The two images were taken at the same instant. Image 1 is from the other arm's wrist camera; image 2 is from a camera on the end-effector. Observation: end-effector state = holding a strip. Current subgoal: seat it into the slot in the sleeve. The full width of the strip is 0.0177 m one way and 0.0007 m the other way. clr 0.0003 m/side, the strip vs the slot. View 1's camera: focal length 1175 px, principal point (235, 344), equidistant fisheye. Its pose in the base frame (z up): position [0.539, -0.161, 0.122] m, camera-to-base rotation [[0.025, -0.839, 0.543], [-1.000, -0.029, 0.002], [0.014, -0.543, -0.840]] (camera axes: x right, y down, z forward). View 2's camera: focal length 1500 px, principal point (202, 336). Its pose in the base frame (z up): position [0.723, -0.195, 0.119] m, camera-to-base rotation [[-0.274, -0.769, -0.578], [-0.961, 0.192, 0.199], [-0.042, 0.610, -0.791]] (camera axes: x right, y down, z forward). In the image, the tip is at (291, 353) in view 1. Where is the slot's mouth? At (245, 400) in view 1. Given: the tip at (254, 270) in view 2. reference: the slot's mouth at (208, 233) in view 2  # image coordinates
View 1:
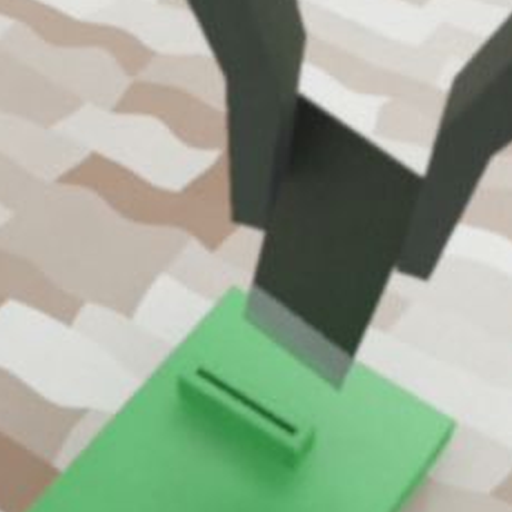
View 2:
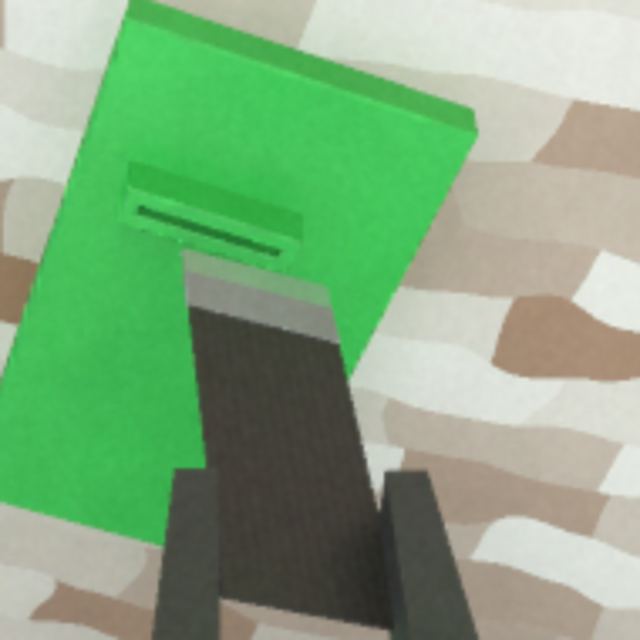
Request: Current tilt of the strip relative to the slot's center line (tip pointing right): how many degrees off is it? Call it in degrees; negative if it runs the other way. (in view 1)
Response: -6

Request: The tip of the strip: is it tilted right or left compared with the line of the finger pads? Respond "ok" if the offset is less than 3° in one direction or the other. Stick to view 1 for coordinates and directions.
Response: left

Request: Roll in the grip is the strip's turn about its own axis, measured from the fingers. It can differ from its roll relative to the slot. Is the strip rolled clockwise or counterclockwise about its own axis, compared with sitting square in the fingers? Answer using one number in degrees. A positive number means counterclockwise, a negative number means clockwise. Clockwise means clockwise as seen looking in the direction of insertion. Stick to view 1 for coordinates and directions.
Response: -20

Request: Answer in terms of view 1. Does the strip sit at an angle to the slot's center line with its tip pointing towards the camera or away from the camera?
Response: away

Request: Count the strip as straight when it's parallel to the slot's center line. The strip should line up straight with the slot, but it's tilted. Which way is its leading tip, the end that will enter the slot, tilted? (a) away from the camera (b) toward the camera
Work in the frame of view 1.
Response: a

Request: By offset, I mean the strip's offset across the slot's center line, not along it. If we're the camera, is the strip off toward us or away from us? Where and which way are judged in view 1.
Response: away from us

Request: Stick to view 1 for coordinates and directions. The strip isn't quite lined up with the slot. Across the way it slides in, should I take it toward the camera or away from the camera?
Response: toward
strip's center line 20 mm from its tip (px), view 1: (316, 280)
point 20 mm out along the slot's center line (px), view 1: (249, 326)
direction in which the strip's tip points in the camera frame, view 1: [-0.12, 0.47, 0.87]
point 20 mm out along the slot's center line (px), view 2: (201, 334)
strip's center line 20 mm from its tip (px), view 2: (275, 388)
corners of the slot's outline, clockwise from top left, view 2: (138, 206), (281, 251), (277, 259), (135, 215)
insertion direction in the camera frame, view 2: [0.04, -0.61, 0.79]
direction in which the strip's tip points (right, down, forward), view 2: [-0.08, -0.64, 0.76]
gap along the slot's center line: 12 mm
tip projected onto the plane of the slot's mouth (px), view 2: (256, 214)
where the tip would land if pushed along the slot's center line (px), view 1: (287, 394)

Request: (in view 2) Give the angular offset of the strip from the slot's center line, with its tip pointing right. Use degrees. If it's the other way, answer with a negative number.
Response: -7

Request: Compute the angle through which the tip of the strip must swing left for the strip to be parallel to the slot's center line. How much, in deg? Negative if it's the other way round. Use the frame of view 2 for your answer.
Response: -7
